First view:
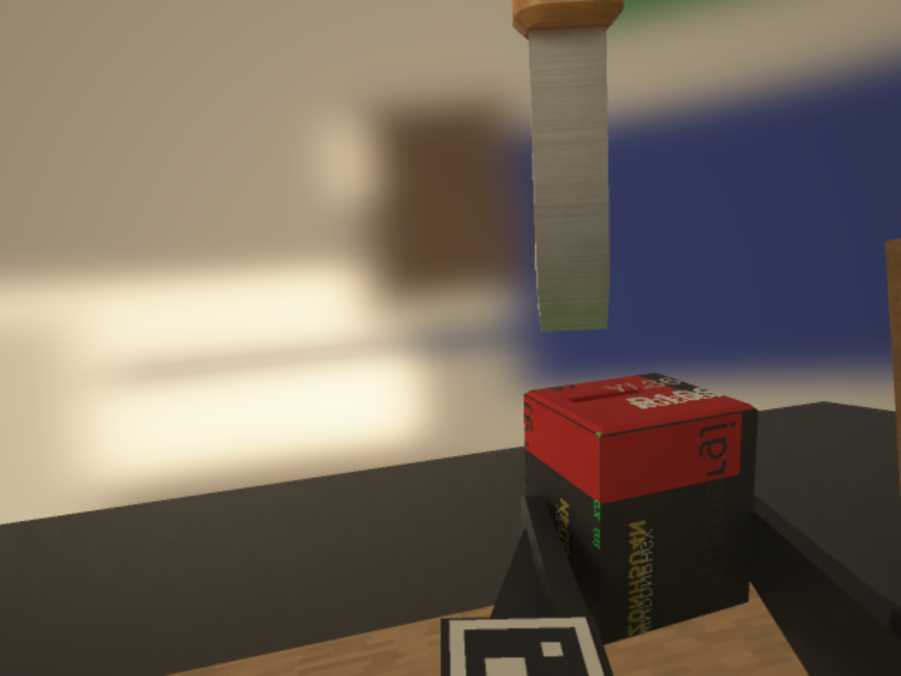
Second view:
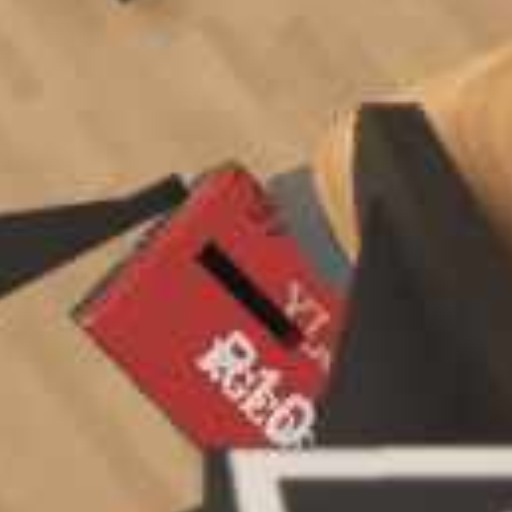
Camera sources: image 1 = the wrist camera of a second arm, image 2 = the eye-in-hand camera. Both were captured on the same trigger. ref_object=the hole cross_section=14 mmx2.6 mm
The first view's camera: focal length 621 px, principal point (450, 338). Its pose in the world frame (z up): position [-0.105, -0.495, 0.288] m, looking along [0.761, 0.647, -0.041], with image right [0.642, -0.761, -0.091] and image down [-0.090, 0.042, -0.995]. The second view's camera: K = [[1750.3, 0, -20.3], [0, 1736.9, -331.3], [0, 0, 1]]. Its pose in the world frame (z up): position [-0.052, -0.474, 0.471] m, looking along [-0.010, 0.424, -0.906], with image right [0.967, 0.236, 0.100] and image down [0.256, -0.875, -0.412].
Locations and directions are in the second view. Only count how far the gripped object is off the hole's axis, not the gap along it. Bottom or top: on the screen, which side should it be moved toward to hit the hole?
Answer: bottom
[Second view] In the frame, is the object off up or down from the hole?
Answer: up
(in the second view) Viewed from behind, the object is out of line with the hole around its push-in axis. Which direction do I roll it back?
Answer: Counterclockwise
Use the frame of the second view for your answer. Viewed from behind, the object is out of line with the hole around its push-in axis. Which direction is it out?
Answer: Clockwise
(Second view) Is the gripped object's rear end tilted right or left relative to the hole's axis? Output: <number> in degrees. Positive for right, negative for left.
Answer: 2
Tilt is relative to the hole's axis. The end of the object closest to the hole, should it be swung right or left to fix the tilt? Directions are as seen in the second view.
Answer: It should be swung right.
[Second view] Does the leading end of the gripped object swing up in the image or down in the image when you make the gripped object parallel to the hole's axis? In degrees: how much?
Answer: up, 1°
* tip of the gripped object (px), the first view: (573, 330)
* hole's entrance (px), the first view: (607, 394)
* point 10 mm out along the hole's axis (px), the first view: (607, 336)
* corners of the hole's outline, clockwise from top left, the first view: (567, 398), (637, 387), (646, 391), (575, 402)
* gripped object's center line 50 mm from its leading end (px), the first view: (567, 29)
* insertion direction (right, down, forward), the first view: [0.04, 0.98, 0.18]
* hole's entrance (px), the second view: (252, 297)
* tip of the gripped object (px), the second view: (293, 234)
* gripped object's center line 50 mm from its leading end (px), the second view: (415, 213)
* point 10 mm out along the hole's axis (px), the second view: (265, 299)
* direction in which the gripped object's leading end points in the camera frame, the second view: [-0.02, 0.34, 0.94]
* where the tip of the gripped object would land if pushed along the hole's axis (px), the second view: (278, 234)
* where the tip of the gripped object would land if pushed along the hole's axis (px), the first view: (574, 386)
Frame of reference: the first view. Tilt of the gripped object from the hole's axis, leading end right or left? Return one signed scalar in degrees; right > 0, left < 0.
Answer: 1
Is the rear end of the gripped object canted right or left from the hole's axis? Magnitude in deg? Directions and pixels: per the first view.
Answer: left, 1°
